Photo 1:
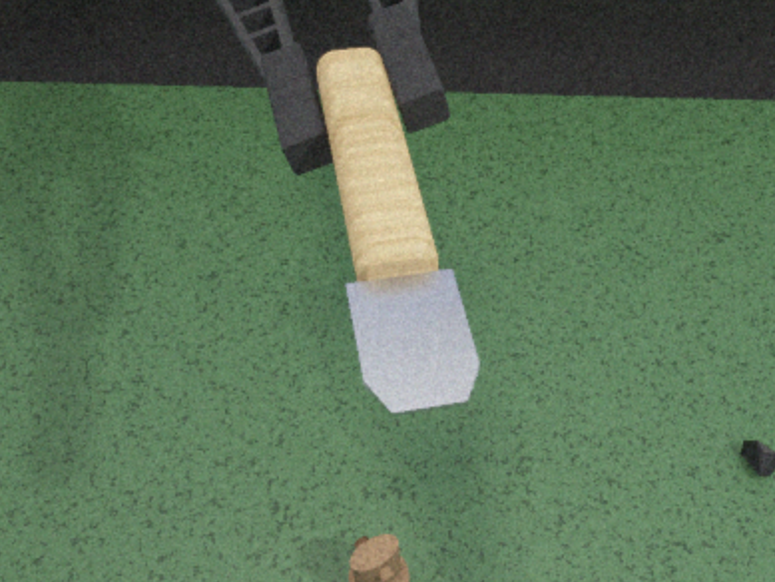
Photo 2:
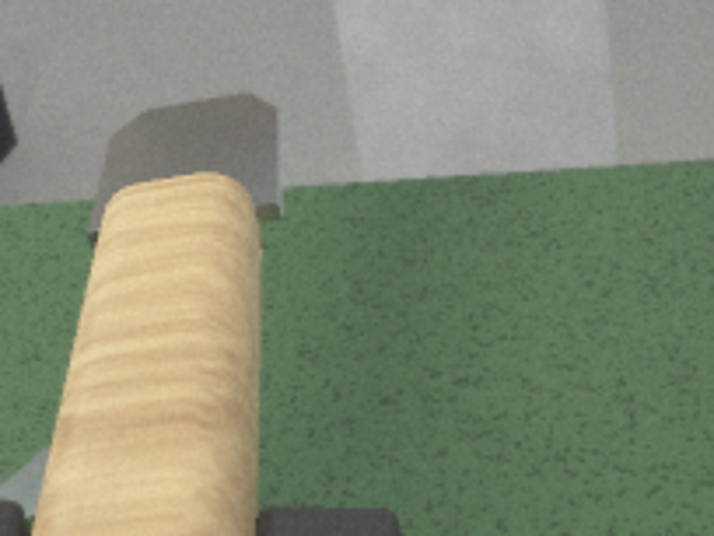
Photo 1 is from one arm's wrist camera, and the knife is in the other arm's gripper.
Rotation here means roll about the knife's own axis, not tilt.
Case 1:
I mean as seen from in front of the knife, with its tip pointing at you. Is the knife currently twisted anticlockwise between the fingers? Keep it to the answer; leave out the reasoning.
no

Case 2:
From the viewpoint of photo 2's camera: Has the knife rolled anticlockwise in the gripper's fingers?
yes

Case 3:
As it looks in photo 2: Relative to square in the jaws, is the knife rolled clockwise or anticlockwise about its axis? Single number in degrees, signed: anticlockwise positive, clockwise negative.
13

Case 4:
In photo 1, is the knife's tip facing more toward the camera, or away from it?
toward

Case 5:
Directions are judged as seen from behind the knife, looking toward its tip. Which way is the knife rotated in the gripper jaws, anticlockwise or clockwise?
anticlockwise
